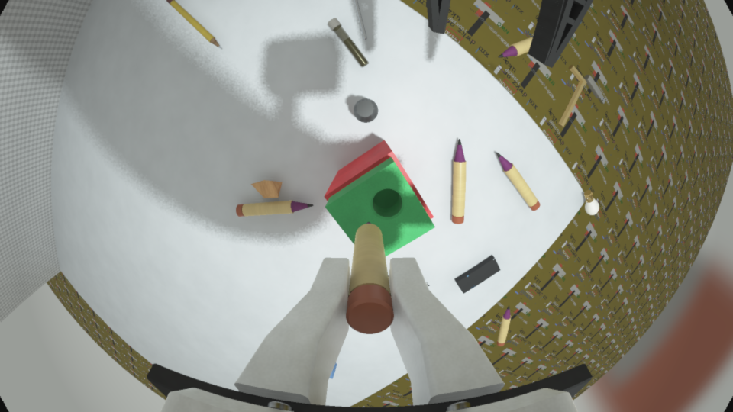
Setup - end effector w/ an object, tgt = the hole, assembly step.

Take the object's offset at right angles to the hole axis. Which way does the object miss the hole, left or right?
left

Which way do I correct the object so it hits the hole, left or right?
right

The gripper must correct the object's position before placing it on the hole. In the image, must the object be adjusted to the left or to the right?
To the right

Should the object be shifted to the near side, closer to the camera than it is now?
Yes

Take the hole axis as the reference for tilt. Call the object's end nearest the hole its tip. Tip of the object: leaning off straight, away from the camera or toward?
Away

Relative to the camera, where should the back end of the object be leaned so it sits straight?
Away from the camera

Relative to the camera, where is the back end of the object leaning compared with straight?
Toward the camera
